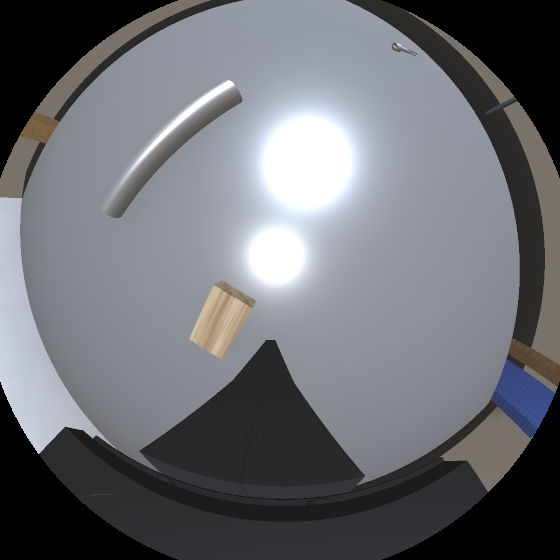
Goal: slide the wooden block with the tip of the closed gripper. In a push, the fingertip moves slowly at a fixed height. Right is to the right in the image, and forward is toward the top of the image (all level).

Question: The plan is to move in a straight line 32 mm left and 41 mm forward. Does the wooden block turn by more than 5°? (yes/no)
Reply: yes
